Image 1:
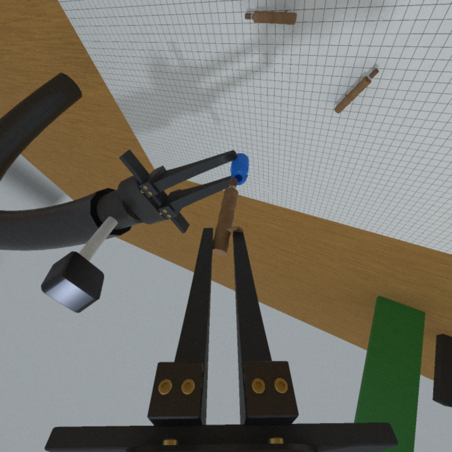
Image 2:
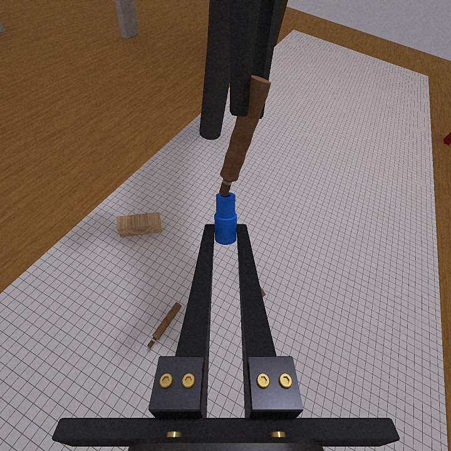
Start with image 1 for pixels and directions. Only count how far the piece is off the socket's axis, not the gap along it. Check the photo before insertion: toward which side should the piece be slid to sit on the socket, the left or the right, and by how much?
The right, 3.6 mm

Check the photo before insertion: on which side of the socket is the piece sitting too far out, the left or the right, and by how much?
The left, 3.6 mm

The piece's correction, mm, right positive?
3.6 mm

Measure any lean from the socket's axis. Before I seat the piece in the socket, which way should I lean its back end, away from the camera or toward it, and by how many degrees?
Toward the camera, by 21 degrees.

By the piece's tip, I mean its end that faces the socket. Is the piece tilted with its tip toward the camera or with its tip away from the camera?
It's tilted 21° with its tip toward the camera.

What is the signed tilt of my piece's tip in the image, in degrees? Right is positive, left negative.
2°
